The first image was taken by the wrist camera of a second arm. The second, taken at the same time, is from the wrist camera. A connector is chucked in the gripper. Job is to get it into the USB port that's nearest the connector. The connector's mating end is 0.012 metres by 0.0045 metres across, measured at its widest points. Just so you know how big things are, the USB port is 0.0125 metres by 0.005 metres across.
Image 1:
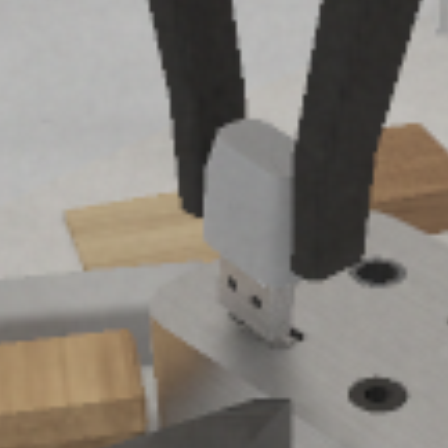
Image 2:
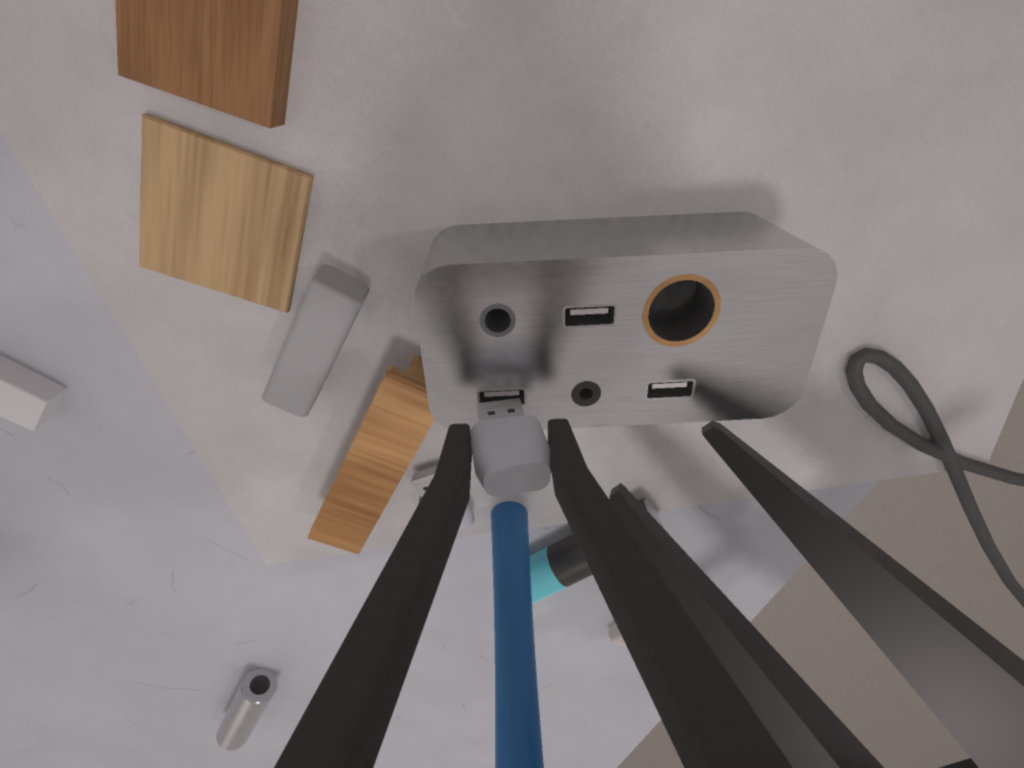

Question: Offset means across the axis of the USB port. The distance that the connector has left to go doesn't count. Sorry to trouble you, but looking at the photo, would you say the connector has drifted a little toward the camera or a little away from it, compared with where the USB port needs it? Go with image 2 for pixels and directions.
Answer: away
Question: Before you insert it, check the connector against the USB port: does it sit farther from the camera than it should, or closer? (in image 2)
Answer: Farther
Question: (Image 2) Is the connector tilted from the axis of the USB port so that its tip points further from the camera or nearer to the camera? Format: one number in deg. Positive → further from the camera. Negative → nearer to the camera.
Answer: -0.1
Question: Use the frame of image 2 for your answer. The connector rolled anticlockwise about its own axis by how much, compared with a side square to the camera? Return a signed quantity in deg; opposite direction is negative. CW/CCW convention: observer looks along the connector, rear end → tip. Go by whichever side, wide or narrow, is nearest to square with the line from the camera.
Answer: -9.2
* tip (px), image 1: [253, 317]
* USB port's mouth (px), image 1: [267, 326]
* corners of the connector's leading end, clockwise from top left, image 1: [216, 302], [239, 291], [291, 332], [268, 343]
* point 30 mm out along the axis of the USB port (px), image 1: [264, 146]
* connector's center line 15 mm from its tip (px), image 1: [260, 235]
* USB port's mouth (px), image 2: [502, 398]
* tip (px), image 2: [498, 407]
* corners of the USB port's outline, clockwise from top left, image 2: [478, 391], [524, 389], [524, 404], [480, 406]
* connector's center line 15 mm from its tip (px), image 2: [507, 439]
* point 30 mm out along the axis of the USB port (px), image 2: [504, 469]
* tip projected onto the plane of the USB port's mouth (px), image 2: [498, 403]
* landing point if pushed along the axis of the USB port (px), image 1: [253, 327]
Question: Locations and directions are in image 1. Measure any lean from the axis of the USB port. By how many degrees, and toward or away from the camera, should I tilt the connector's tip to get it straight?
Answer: 5.9 degrees, toward the camera.
